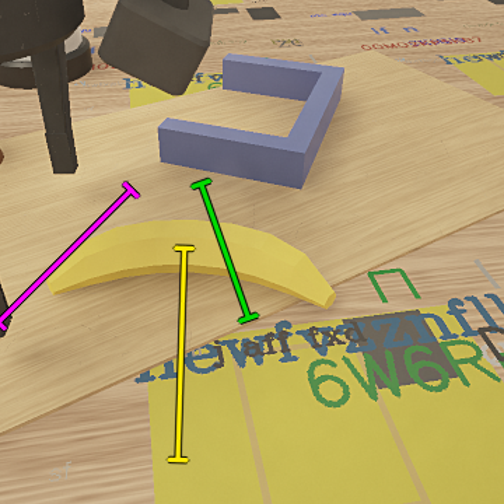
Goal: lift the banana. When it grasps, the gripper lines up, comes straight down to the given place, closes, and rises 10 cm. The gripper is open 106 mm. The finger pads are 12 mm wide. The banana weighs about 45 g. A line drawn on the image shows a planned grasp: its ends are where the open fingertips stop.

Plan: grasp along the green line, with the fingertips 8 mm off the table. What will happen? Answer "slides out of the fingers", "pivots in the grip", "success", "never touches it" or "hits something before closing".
success
